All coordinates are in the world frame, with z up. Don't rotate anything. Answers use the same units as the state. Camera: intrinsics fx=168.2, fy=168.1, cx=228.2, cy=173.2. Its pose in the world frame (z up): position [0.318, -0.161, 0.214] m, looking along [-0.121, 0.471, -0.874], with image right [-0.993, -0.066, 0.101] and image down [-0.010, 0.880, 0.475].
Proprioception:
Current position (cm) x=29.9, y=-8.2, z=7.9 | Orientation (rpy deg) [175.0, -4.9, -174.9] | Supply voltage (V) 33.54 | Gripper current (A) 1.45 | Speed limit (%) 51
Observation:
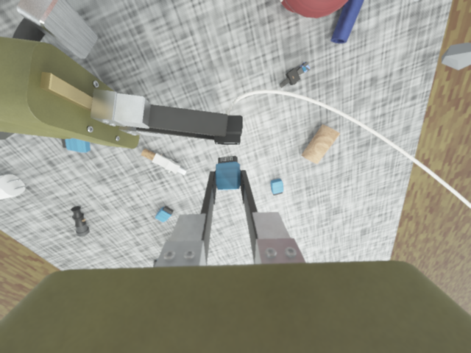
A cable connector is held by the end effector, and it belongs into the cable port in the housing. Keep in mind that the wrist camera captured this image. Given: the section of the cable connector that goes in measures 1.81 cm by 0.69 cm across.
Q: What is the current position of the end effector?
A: x=29.9, y=-8.2, z=7.9
